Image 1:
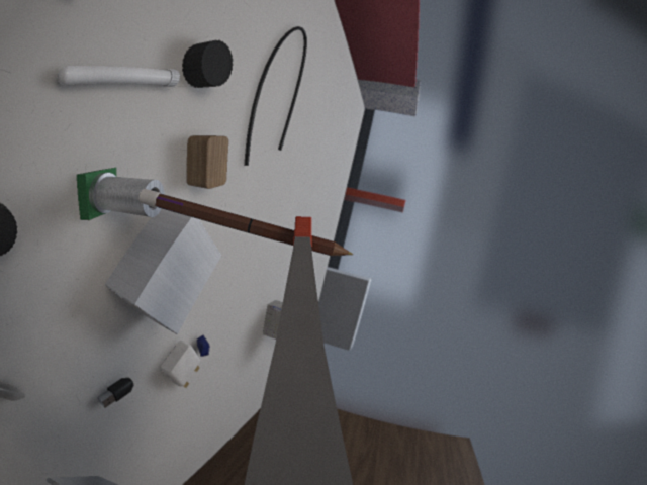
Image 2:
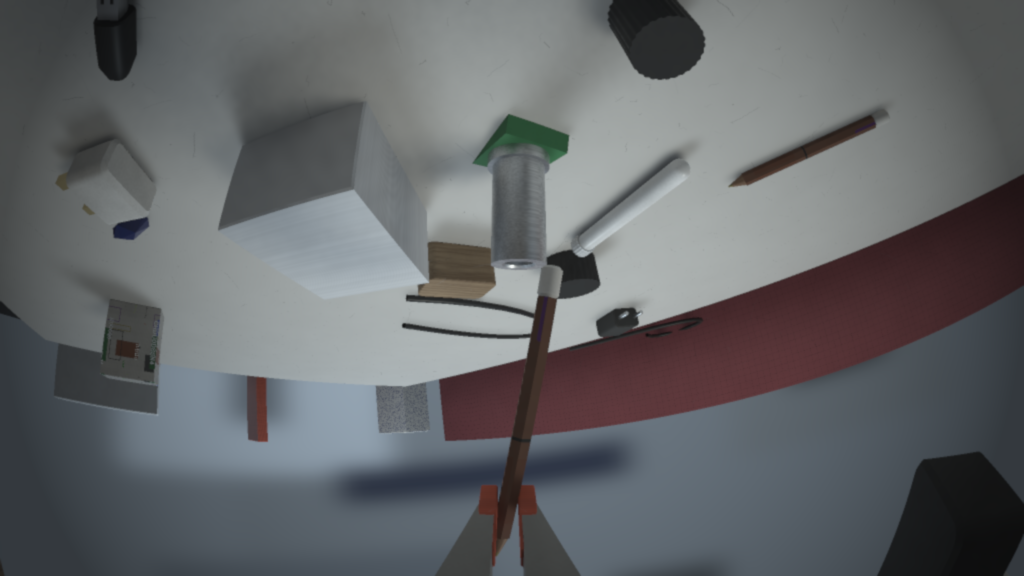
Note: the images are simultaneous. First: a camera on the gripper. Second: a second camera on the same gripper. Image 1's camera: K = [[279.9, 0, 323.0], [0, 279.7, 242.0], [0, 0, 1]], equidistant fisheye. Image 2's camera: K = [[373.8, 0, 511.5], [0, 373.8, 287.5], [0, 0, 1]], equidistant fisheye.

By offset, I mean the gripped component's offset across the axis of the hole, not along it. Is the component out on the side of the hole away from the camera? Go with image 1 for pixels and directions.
No
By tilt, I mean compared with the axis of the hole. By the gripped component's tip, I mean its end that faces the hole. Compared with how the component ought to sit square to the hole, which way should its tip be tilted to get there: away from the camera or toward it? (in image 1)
Away from the camera
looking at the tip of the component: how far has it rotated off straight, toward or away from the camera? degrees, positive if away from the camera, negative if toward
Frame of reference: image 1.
-8°
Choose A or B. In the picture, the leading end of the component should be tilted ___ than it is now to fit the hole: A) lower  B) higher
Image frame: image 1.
A
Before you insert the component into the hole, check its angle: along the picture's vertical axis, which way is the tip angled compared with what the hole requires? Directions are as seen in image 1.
Up
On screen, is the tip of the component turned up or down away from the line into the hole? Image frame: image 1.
up
